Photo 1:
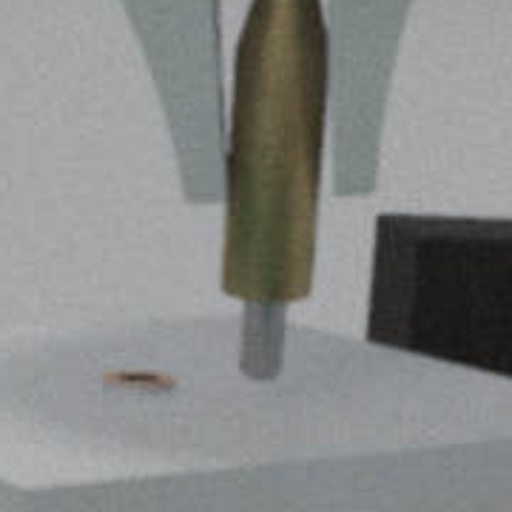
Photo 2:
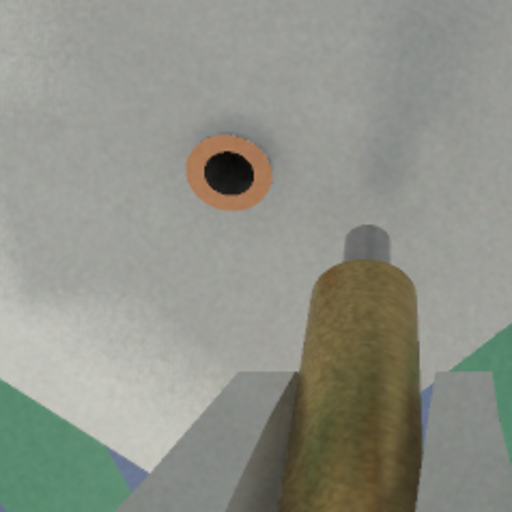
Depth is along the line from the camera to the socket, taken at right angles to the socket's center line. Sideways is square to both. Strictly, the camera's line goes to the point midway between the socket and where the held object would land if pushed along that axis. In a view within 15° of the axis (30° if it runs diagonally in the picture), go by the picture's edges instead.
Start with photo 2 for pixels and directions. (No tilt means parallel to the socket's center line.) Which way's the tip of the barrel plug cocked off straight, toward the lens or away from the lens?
Toward

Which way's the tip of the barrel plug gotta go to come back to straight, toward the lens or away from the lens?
Away

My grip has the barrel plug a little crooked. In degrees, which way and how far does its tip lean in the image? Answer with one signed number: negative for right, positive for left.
3°

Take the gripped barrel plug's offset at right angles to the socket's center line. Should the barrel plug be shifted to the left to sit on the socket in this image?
Yes

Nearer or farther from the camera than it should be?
farther

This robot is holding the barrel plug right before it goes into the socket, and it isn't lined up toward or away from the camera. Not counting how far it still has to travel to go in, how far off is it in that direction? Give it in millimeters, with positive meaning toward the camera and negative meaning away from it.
-2 mm
